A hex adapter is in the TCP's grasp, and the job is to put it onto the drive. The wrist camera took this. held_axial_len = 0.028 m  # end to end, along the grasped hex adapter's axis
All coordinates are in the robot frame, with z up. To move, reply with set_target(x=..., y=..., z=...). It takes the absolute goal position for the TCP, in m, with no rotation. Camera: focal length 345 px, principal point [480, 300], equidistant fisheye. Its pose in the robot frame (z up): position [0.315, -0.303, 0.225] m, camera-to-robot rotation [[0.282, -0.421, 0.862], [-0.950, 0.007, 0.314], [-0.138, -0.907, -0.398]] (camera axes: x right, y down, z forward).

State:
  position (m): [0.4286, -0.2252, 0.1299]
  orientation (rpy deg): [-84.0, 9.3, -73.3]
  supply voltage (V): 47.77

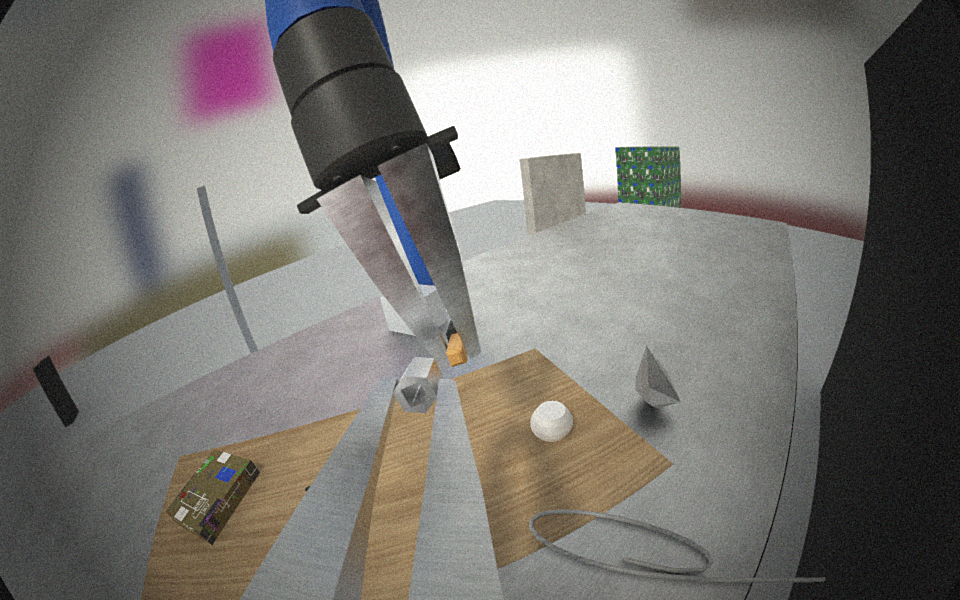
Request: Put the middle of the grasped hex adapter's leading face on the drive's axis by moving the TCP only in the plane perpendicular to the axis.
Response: set_target(x=0.4347, y=-0.2412, z=0.1320)
